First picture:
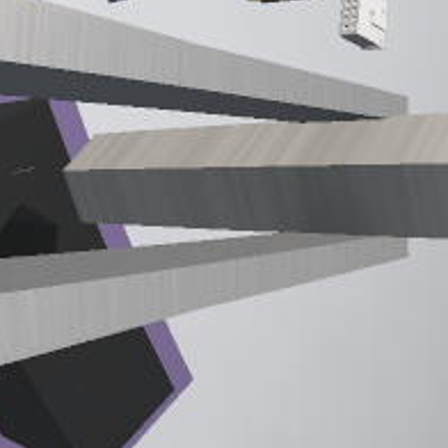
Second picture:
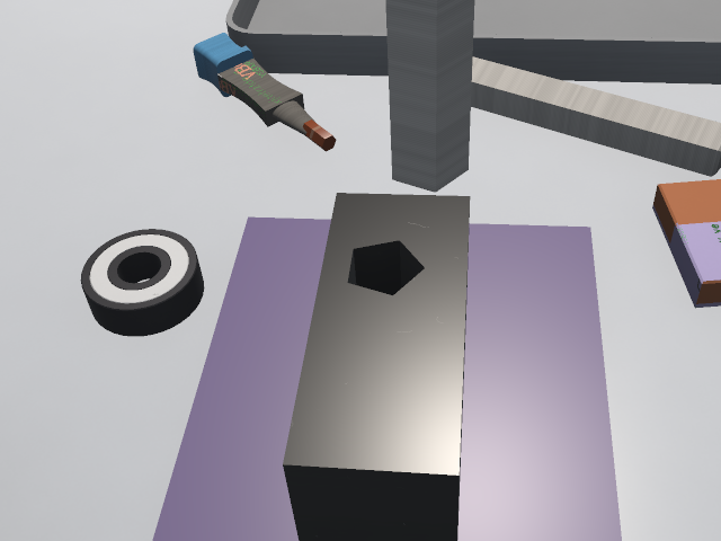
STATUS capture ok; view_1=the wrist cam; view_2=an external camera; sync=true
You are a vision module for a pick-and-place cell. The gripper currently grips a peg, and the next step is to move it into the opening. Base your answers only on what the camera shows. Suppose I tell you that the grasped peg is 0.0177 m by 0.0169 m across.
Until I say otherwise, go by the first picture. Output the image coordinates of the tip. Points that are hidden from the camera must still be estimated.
[95, 180]

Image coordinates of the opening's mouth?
[27, 248]

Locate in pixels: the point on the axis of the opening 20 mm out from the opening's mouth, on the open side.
[80, 255]

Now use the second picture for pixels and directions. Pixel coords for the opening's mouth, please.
[383, 266]

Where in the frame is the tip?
[428, 170]

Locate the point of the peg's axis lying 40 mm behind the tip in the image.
[427, 14]

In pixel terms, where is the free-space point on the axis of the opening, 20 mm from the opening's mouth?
[379, 203]

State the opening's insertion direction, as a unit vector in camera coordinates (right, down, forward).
[0.06, 0.71, 0.70]

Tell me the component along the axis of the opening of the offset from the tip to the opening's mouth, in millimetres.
20.7 mm

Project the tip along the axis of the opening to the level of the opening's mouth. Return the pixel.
[428, 236]

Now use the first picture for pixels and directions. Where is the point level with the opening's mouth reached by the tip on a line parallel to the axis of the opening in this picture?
[40, 180]

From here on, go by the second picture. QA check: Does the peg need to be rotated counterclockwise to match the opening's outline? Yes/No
Yes

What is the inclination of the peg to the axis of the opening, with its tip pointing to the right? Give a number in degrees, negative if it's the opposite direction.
-0.4

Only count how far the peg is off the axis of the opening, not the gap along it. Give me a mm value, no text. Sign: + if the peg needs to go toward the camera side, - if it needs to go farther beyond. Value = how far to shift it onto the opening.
10.2

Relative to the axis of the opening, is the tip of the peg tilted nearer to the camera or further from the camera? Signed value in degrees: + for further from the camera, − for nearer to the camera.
-0.2
